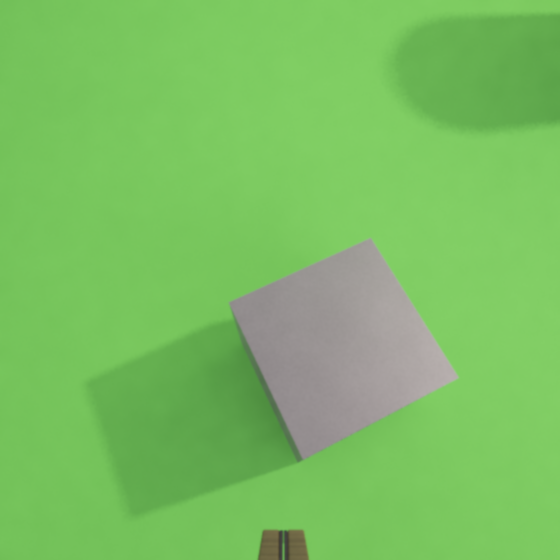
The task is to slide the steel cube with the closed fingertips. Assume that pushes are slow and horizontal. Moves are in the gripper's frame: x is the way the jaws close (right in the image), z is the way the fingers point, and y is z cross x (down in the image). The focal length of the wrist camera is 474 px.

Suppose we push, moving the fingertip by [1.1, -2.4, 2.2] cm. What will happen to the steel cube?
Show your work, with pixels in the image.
The push goes from [283, 545] to [321, 416].
In the image, it goes mostly up.
The center of mass is at [331, 357]. Projected to the push's height, it's at [338, 342].
The push's line passes through the center of mass.
Pushing up, through the center of mass, slides it with almost no turn.
Answer: It slides along with almost no turn.

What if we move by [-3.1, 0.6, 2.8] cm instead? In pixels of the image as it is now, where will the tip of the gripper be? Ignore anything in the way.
[185, 484]

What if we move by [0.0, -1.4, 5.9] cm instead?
[282, 375]

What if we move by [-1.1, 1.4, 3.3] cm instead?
[250, 490]
